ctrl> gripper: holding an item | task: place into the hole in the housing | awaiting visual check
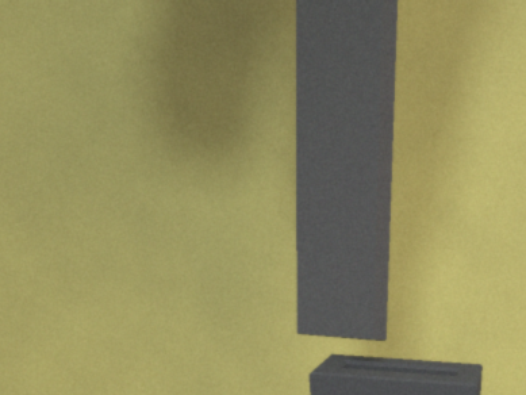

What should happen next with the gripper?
Tilt the item's tail end 3° to the left and 12° nearer to the camera, pivoting on its tip. Roll it 30° anticlockwise, as seen from its tail end. Move the item 10.8 mm to the right and 6.3 mm nearer to the camera. Then slide it straight in.
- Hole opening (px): (399, 367)
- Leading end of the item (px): (339, 337)
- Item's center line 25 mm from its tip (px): (342, 191)
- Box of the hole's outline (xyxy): [340, 360, 456, 375]
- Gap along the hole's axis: 4.0 mm
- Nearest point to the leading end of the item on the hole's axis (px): (399, 346)
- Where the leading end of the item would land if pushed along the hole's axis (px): (340, 358)
